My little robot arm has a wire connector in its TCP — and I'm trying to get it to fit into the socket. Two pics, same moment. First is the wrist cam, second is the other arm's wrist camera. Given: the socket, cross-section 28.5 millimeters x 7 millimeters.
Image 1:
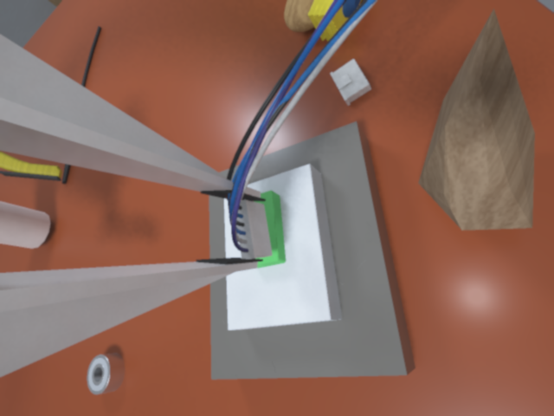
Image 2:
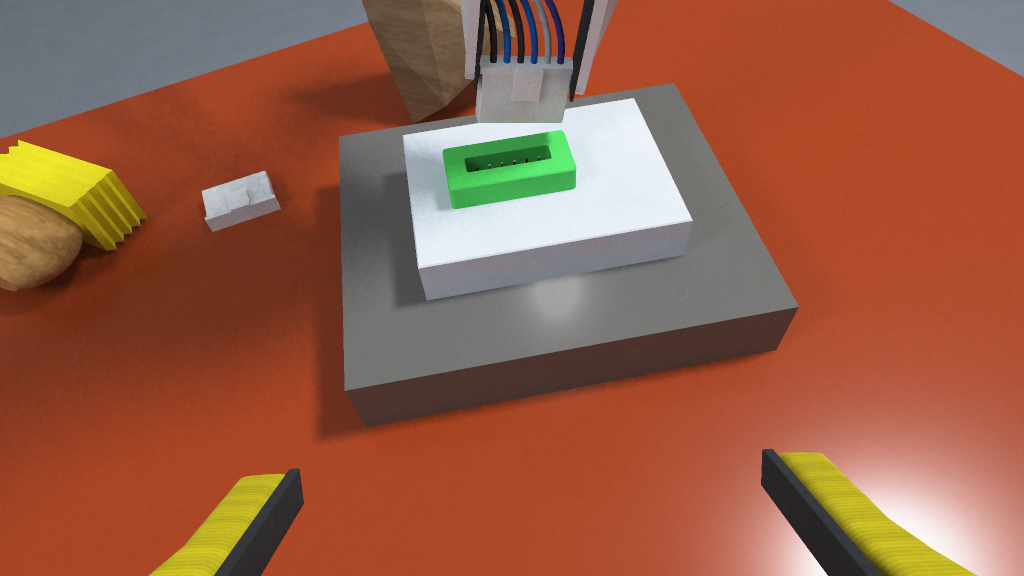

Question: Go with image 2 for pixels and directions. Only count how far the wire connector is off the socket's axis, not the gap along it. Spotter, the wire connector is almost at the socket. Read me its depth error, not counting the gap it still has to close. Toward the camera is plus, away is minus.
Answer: -8.5 mm

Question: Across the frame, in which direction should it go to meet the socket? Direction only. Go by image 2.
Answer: left

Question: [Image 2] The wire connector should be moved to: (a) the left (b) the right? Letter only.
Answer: a

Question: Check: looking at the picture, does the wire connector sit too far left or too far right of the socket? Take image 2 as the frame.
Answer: Too far right

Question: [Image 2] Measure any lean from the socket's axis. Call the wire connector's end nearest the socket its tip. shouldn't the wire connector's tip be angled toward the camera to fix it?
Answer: no

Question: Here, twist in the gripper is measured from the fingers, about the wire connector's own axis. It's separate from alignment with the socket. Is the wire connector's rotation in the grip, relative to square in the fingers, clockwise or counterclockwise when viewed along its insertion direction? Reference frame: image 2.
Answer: Counterclockwise

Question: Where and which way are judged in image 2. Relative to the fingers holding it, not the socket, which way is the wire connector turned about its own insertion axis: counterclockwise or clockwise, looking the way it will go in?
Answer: Counterclockwise

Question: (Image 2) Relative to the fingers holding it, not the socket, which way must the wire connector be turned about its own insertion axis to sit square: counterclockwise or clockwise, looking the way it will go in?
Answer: Clockwise

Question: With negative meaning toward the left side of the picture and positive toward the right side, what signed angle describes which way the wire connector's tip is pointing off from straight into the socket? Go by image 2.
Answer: -10°

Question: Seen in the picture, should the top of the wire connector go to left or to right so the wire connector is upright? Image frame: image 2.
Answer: left

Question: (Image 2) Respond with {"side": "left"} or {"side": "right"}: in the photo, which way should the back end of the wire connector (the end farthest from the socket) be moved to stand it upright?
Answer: {"side": "left"}
